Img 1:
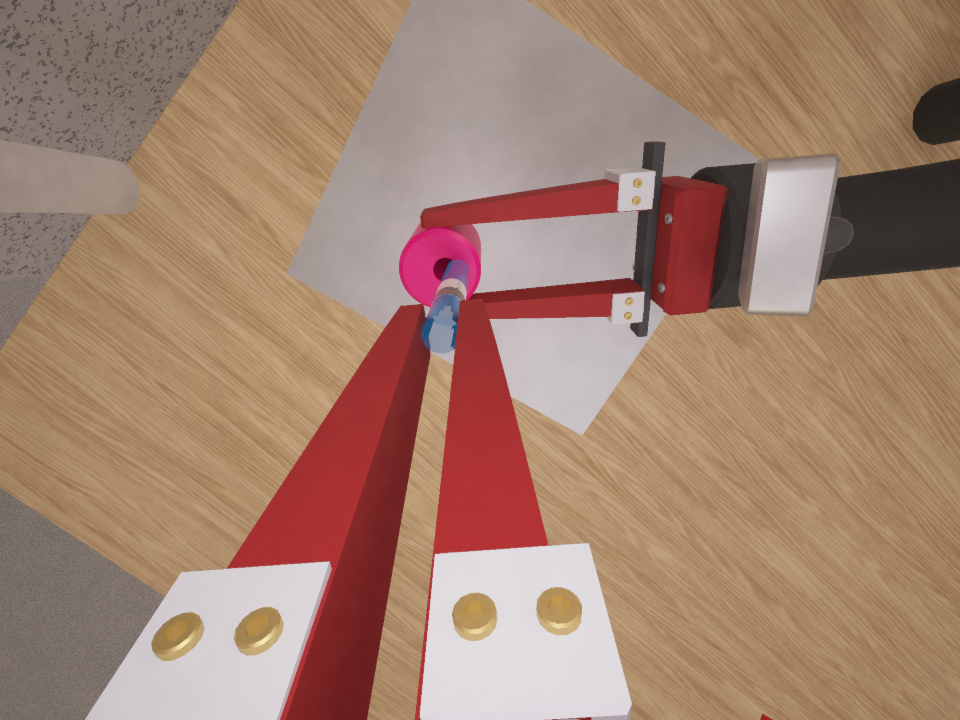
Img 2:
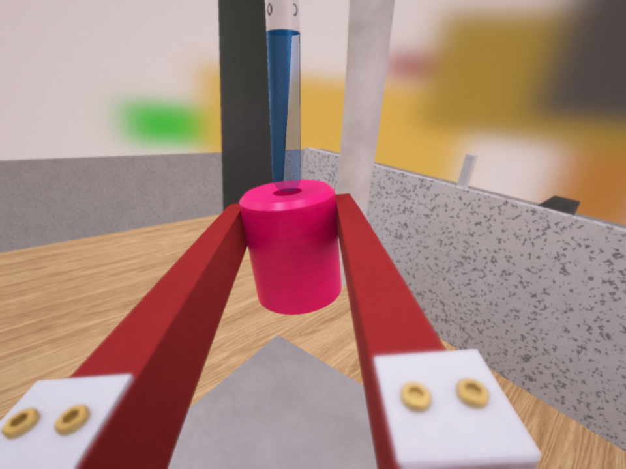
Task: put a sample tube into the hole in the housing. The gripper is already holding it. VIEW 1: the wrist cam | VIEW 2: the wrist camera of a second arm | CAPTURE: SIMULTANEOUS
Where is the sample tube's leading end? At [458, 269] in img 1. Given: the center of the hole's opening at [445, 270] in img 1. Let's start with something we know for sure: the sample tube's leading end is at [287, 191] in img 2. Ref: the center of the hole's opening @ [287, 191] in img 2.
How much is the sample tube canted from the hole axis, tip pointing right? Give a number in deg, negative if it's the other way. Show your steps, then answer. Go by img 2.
Tip at [287, 191]
50 mm back along its center line: [283, 44]
If it were straight, that would be at [267, 45]
The difference has a component of 15.8 px right
At about 3.01 px/mm, that's 15.8 / 3.01 = 5.2 mm
Its rear end leans asin(5.2 / 50) = 6° that way, so its tip points left
Answer: -6
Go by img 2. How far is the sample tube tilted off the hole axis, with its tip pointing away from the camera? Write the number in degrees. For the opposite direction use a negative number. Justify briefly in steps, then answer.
If it were straight, the sample tube would be seen about 76° from end-on
It's seen about 75° from end-on
Its rear end leans 76 - 75 = 1° towards the camera, so its tip points away from the camera
Answer: 1
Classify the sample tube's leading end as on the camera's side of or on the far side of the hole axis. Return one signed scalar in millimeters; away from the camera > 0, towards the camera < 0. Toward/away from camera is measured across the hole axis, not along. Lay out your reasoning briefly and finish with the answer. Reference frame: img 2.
Img 2: tip at [287, 191], hole at [287, 191]
Img 1: tip at [458, 269], hole at [445, 270]
Let g be the gap along the axis, d the offset away from img 2's camera, and s the offset to the right in img 2
s ≈ -0.1 mm
In img 2 it looks 0.2 mm out along the axis: 0.97 g + 0.25 d = 0.2
In img 1 it looks 5.8 mm across the axis (right is positive): -0.9 d - 0.44 s = 5.8
Solving: g = 1.9 mm, d = -6.4 mm
Answer: -6.4
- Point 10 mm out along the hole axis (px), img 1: [444, 276]
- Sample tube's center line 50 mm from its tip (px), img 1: [452, 290]
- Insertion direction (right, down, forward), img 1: [0.00, -0.45, 0.89]
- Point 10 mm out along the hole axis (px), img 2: [284, 167]
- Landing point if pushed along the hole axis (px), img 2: [287, 195]
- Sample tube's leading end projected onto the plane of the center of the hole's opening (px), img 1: [458, 268]
